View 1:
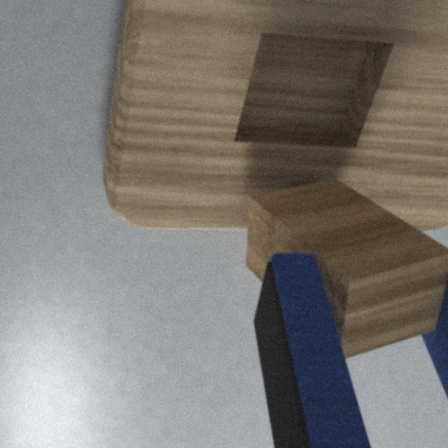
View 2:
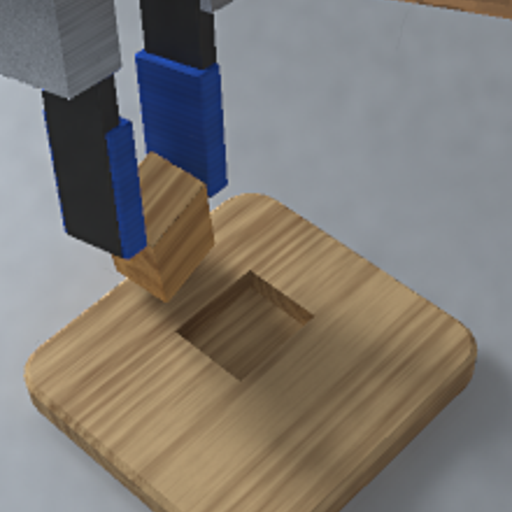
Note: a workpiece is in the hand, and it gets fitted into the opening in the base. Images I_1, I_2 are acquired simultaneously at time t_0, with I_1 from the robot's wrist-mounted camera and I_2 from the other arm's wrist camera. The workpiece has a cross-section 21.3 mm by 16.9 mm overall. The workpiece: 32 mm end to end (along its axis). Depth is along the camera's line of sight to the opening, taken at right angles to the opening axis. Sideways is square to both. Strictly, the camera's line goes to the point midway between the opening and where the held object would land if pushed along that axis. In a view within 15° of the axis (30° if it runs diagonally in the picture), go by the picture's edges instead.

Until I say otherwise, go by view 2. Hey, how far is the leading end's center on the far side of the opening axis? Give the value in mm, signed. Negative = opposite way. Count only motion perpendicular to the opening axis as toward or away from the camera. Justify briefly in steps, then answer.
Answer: View 2: leading end at x=166, y=258, opening at x=245, y=323
View 1: leading end at x=289, y=221, opening at x=312, y=93
Let g be the gap along the axis, d the offset away from view 2's camera, and s the offset to the right in view 2
s ≈ -18.6 mm
In view 2 it looks 19.2 mm out along the axis: 0.61 g + 0.79 d + 0.04 s = 19.2
In view 1 it looks -22.2 mm across the axis (right is positive): -1.0 d + 0.06 s = -22.2
Solving: g = 5.4 mm, d = 21.1 mm
Answer: +21.1
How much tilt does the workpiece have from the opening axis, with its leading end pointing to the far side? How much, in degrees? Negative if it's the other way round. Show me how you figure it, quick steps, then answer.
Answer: If it were straight, the workpiece would be seen about 41° from end-on
It's seen about 28° from end-on
Its tail end leans 41 - 28 = 13° to the near side, so its leading end points to the far side
Answer: +13
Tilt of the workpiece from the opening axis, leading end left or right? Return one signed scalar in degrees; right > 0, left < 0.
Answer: +2
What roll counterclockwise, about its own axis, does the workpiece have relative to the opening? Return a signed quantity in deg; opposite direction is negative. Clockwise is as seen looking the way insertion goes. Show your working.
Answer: Across its leading end, its midline runs from x=141, y=287 to x=190, y=228
Matched to the opening, that would run from x=137, y=284 to x=194, y=231
So it's rolled about 8° counterclockwise
Answer: +8
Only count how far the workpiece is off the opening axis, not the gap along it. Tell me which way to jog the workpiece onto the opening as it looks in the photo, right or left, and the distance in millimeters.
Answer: Right, 18.6 millimeters
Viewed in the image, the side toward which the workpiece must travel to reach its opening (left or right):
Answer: Right
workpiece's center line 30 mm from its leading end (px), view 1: x=389, y=300
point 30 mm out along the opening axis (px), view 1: x=391, y=173
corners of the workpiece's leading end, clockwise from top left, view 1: x=248, y=195, x=334, y=177, x=327, y=244, x=245, y=265
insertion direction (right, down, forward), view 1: [-0.16, -0.50, 0.85]
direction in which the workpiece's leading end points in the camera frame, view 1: [-0.34, -0.35, 0.87]
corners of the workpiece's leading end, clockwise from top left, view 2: x=165, y=213, x=215, y=244, x=167, y=304, x=116, y=271
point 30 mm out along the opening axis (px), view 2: x=239, y=247
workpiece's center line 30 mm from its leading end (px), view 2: x=152, y=201
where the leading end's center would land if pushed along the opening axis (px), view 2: x=168, y=271
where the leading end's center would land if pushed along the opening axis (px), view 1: x=280, y=207
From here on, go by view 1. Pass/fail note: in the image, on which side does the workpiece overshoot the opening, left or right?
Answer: Left
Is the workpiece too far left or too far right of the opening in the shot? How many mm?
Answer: Left, 19.7 mm
